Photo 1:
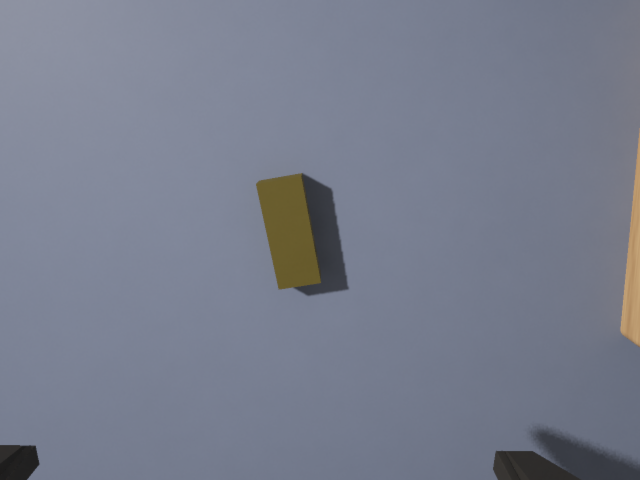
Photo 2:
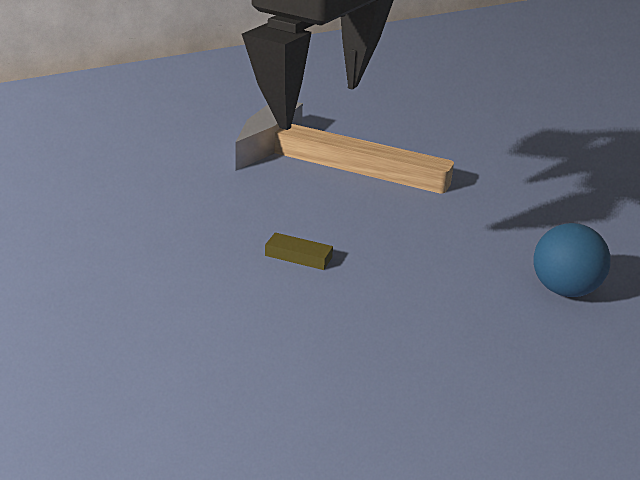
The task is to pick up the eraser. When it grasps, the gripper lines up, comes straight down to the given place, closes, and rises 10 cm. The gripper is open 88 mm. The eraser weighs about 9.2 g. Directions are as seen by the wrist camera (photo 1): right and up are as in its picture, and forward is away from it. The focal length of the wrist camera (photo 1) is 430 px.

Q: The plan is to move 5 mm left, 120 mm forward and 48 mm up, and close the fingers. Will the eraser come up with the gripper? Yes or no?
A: Yes

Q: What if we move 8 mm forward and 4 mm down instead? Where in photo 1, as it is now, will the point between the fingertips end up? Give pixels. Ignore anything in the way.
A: (270, 458)

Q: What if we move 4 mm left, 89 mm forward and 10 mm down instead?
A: (283, 370)

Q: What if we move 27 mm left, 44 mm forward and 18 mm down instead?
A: (193, 443)
